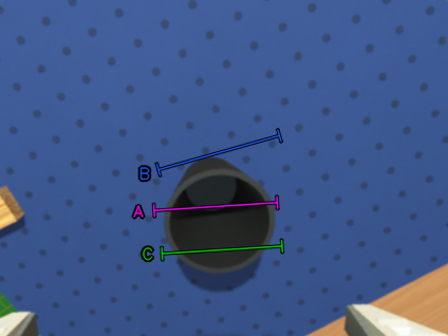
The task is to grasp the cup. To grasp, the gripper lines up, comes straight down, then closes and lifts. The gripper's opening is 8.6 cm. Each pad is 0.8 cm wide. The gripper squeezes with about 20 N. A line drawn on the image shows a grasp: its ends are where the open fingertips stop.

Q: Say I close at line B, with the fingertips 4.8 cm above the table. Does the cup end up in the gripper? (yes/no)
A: no
